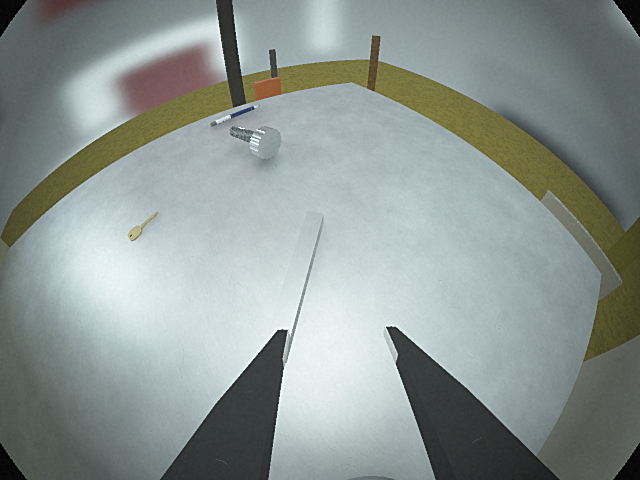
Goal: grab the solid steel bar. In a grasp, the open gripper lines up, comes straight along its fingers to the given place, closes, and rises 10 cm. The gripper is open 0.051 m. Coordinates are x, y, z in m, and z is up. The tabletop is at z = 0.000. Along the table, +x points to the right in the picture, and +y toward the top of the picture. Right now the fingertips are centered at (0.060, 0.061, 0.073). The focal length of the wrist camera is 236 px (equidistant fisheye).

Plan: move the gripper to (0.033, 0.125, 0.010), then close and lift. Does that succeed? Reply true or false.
true

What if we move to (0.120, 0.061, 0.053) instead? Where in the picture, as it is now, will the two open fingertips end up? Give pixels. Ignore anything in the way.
(389, 338) and (457, 328)

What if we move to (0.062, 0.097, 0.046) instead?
(298, 291) and (371, 290)

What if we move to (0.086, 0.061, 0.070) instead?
(336, 334) and (423, 327)

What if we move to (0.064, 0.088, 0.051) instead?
(300, 301) and (376, 299)

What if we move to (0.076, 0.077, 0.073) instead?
(319, 305) and (406, 301)

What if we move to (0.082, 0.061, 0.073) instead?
(330, 333) and (419, 326)

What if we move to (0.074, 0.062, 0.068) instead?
(315, 332) and (403, 328)

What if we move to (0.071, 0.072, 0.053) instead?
(310, 323) and (389, 319)
